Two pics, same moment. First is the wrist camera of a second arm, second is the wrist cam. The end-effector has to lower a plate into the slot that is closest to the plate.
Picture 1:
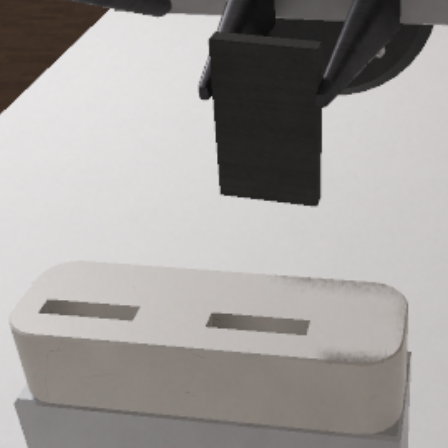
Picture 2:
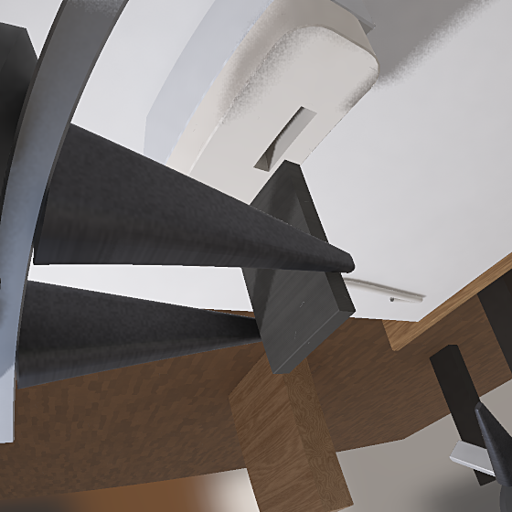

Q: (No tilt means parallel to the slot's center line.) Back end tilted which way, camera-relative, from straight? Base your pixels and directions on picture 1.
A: Toward the camera.
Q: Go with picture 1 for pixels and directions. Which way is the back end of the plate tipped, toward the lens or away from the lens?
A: Toward the lens
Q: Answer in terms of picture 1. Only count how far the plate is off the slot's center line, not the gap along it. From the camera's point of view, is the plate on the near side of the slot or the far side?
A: The far side.
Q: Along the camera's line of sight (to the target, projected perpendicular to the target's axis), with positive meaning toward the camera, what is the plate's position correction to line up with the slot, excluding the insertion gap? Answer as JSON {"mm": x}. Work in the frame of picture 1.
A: {"mm": 12.6}
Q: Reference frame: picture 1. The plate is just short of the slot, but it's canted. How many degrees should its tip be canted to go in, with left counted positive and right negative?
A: -2°
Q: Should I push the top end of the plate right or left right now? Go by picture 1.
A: Left
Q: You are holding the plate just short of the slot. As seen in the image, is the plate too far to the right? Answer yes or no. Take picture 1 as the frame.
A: Yes
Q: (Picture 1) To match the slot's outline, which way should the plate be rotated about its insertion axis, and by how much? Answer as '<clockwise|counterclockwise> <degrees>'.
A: counterclockwise 2
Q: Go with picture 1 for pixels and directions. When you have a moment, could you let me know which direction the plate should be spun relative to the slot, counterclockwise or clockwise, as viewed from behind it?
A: Counterclockwise
